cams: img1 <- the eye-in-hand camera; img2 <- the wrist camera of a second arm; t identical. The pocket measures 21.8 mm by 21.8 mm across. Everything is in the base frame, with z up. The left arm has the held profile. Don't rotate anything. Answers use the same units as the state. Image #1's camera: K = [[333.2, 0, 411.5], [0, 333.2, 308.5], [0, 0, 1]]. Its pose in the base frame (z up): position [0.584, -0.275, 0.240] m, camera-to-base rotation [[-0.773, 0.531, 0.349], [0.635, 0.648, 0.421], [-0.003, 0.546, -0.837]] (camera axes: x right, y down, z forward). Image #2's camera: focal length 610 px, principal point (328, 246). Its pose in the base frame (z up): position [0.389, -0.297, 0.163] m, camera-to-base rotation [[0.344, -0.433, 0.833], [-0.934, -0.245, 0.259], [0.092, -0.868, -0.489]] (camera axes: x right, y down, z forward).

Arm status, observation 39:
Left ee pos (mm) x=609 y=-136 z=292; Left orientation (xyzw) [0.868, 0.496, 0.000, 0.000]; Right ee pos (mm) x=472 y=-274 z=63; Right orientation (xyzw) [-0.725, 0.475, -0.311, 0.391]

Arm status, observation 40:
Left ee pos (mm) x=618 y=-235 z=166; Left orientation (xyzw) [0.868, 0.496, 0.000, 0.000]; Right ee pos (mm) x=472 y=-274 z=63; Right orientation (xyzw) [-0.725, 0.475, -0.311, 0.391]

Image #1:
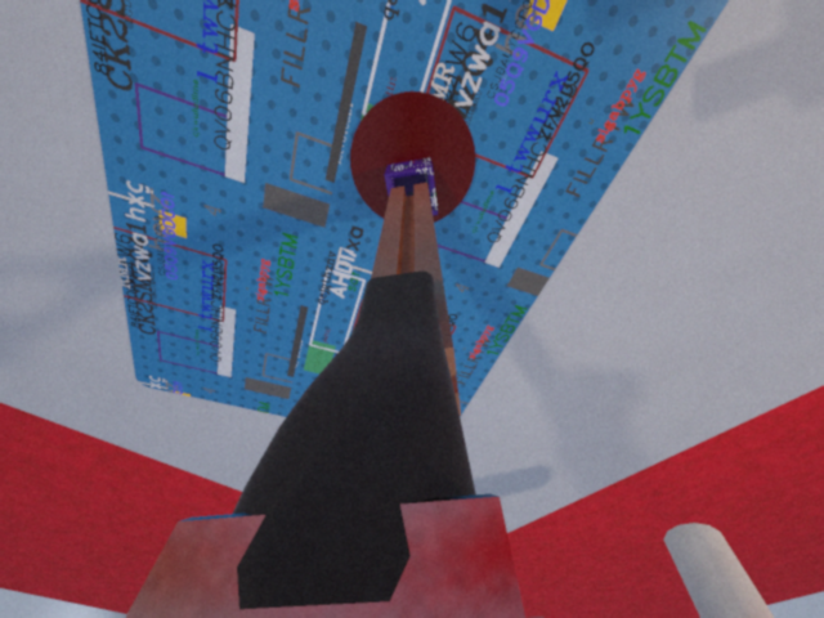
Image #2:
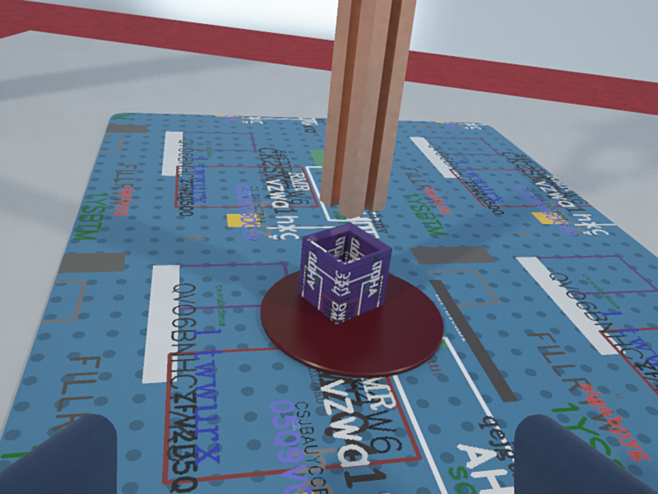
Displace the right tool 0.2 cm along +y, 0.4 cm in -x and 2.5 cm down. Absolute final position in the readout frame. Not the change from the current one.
x=468 y=-272 z=38

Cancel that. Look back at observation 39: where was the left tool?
x=609 y=-136 z=292
